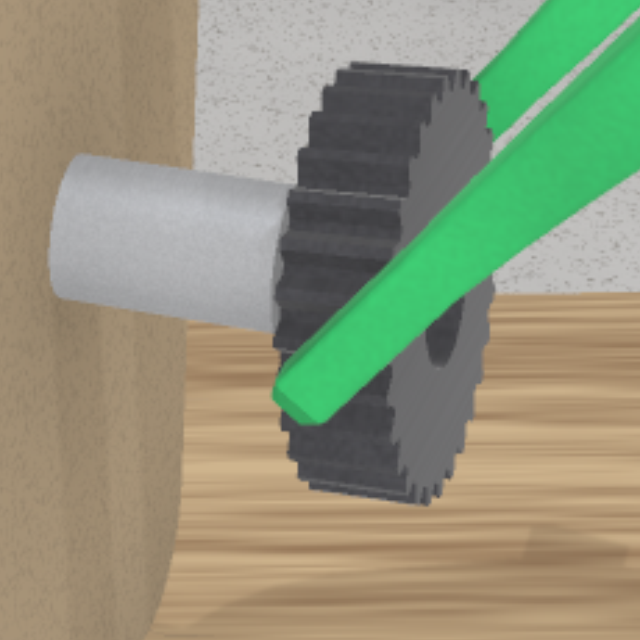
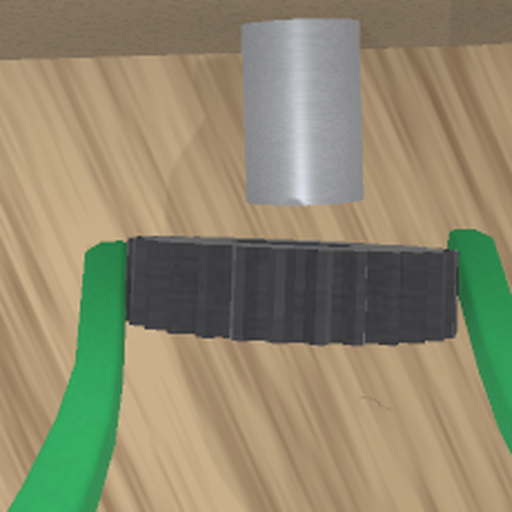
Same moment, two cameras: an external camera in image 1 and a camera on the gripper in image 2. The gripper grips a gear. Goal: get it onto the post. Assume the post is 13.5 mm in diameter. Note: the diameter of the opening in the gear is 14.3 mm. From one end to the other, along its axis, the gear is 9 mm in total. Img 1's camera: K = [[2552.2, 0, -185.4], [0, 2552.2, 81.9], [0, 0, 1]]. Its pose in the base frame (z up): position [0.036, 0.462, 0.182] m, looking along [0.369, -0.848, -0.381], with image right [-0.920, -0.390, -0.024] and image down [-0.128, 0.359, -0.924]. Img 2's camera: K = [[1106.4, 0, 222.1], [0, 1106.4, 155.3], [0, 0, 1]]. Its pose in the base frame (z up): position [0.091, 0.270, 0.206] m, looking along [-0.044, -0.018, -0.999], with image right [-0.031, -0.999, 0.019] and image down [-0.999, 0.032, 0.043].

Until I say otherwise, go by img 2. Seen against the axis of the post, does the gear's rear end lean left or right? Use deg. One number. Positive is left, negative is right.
4
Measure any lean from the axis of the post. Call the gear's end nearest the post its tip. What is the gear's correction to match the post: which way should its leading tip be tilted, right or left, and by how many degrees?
Left, 4 degrees
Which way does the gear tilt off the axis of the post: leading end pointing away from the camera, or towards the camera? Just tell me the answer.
Away
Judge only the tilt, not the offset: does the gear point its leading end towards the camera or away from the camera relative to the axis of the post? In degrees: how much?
Away, 6°
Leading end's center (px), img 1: [340, 275]
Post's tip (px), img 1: [289, 259]
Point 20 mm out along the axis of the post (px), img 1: [517, 295]
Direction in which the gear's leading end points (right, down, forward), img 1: [-0.88, -0.07, 0.46]
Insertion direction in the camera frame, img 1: [-0.92, -0.13, 0.37]
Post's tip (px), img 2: [304, 200]
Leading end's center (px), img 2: [291, 243]
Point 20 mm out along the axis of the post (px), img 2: [309, 371]
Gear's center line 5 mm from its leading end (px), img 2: [290, 286]
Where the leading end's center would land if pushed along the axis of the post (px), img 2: [290, 200]
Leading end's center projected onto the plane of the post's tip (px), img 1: [284, 266]
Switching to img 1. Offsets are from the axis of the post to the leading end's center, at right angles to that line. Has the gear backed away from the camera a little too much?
No
